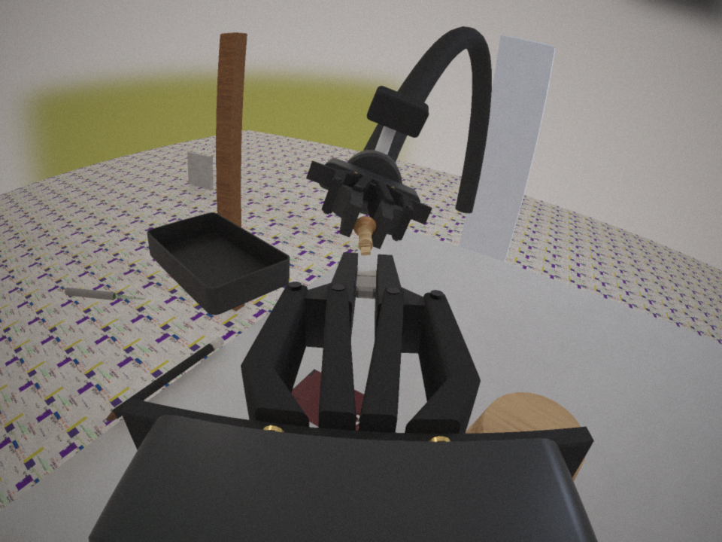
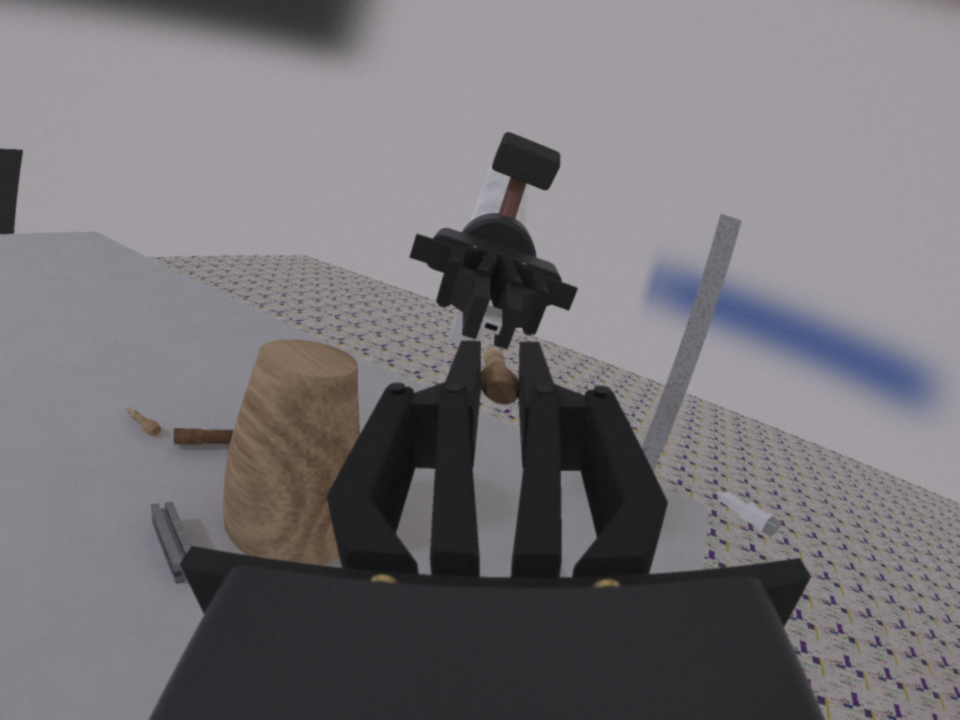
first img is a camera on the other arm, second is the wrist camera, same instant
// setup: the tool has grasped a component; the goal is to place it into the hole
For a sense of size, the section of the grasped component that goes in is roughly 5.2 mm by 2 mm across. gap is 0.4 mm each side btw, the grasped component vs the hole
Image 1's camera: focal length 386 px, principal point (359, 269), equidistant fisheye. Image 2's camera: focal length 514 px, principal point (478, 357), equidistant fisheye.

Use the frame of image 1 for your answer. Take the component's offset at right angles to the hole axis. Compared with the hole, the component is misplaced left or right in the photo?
Left
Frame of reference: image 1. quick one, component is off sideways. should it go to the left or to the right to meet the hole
to the right
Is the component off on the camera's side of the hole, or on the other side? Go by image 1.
the other side
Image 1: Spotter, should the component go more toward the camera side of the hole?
Yes
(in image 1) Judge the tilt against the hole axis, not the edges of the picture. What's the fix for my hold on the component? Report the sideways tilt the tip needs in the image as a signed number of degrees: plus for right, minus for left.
-3°
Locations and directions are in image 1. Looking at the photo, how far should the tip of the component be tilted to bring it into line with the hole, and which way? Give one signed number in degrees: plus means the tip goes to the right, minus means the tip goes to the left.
-3°
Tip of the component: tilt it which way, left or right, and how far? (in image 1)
3° to the left
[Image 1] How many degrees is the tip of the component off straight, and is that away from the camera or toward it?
6°, away from the camera
